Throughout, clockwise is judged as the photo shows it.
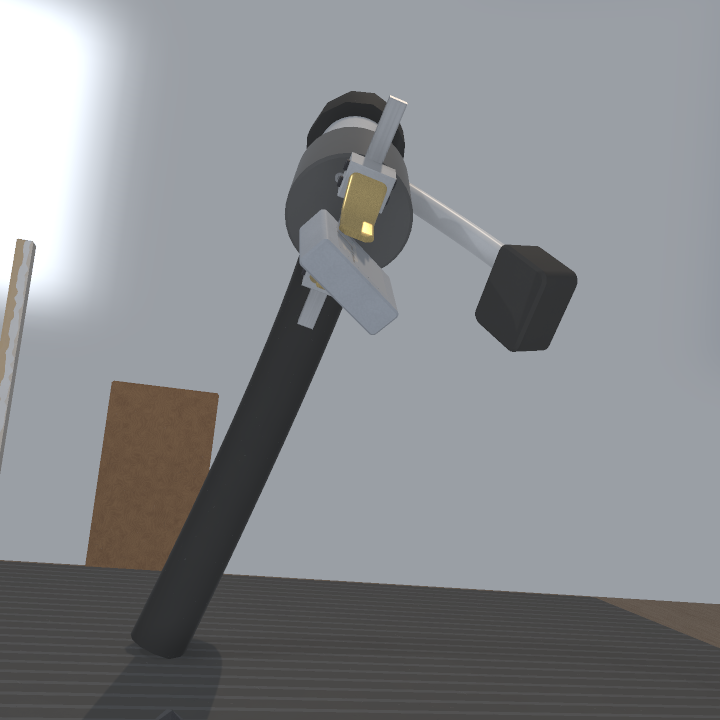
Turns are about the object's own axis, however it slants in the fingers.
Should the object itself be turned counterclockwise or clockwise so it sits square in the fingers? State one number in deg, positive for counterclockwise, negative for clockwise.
+27.1
